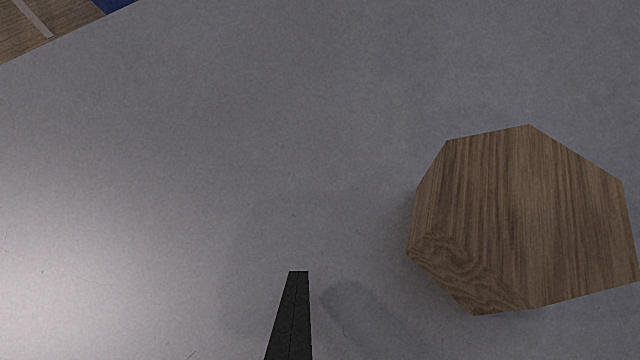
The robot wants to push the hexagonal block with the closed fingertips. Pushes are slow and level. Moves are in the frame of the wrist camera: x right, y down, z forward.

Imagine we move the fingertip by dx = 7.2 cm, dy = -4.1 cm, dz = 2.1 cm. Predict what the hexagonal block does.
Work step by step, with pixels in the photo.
The push goes from (299, 281) to (446, 184).
In the photo, it goes mostly right.
The center of mass is at (500, 221). Projected to the push's height, it's at (491, 227).
The push's line passes above the center of mass.
Pushing right, above the center of mass, turns it clockwise.
Answer: It slides, and turns clockwise by about 20° (seen from above).
